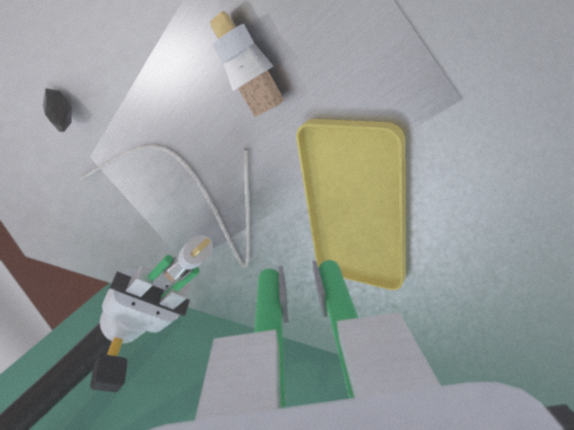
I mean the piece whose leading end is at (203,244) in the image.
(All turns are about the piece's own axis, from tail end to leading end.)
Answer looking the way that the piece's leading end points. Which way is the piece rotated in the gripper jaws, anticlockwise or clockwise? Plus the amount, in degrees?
25° anticlockwise
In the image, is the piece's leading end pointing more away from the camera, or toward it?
Toward
